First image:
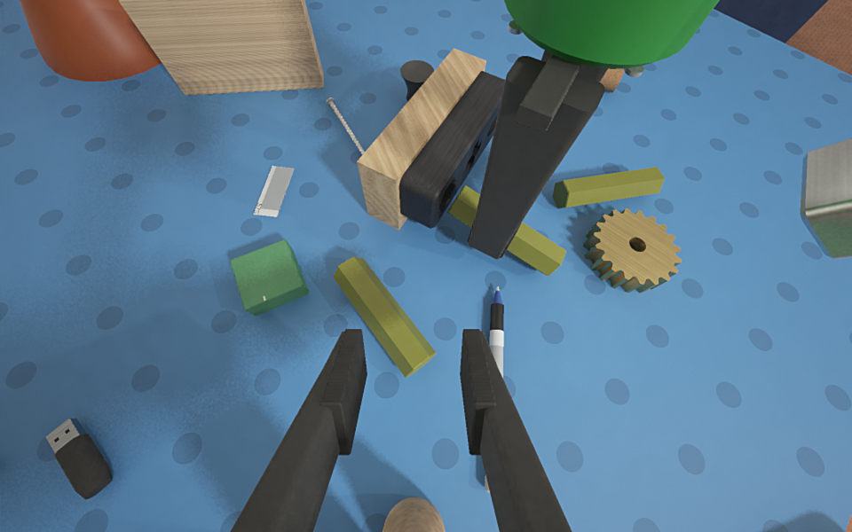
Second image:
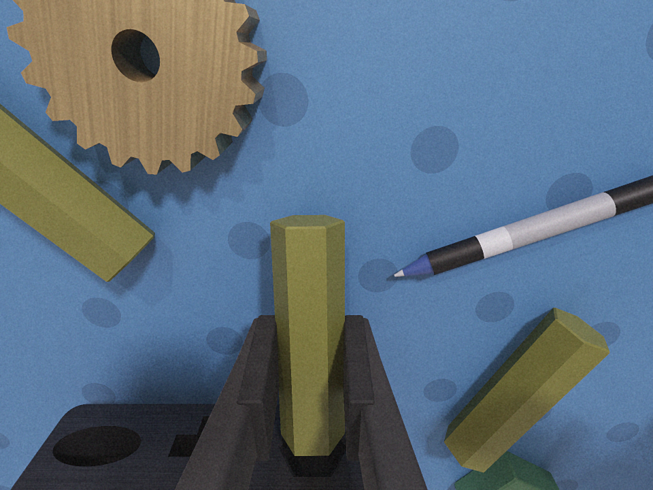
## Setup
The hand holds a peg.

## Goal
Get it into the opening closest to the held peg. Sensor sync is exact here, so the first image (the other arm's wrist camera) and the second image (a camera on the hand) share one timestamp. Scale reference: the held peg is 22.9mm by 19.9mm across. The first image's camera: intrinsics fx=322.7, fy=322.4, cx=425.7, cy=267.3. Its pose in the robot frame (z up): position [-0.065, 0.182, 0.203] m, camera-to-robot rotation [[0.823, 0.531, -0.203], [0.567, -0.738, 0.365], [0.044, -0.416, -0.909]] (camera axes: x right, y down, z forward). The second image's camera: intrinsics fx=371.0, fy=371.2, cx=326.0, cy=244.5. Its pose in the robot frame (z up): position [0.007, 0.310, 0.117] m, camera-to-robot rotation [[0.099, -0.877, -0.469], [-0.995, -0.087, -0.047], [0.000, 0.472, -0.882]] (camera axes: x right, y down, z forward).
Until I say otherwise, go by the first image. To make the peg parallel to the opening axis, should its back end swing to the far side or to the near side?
Near side

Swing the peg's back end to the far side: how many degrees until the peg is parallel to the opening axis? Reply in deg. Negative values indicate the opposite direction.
-11.5

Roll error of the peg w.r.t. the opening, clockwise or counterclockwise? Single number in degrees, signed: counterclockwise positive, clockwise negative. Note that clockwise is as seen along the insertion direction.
0.0
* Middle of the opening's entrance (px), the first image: (447, 195)
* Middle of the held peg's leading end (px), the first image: (455, 199)
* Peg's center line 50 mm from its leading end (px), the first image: (519, 240)
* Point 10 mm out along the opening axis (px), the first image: (461, 201)
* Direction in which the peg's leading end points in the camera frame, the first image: [-0.85, -0.53, -0.06]
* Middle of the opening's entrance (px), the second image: (313, 445)
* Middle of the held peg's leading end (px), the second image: (312, 435)
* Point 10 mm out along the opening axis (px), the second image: (312, 427)
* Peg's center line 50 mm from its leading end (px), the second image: (309, 306)
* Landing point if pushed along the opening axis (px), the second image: (313, 445)
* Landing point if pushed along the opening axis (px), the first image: (447, 195)

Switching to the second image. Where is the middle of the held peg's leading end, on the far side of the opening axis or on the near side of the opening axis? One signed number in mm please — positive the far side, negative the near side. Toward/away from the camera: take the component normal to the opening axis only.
0.0
